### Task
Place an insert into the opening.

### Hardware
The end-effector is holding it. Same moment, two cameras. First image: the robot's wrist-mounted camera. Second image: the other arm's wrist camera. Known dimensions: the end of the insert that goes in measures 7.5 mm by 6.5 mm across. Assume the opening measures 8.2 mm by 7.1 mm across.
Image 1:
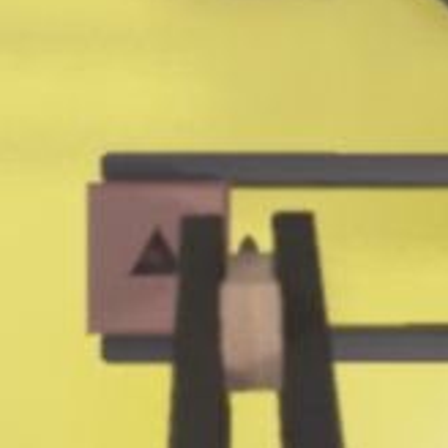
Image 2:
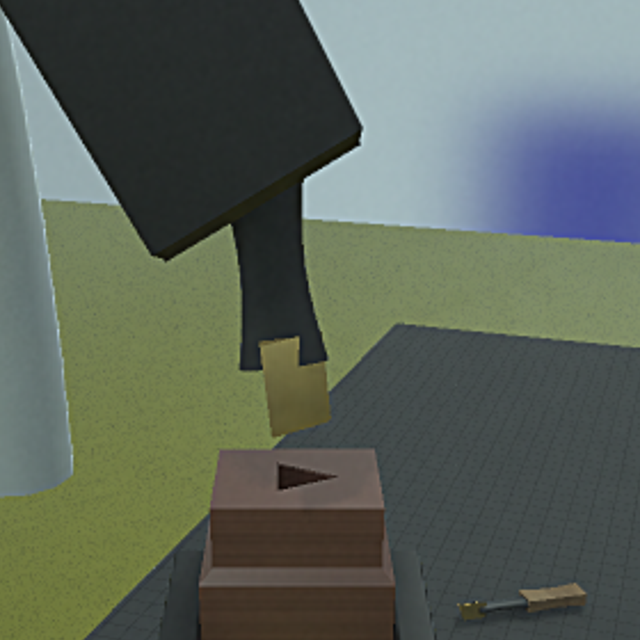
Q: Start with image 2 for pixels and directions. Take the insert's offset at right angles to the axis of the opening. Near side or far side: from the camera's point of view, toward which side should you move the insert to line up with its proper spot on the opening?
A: Far side

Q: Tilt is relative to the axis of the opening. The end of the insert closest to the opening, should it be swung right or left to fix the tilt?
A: It should be swung left.

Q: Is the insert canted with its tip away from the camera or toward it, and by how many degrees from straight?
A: Tip toward the camera, 3°

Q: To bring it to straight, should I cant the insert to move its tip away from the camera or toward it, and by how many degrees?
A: Tip away from the camera, 3°

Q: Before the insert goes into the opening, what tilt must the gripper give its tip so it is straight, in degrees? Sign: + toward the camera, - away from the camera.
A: -3°

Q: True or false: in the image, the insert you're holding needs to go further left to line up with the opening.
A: False

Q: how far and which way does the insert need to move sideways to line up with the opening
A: 0.7 mm right
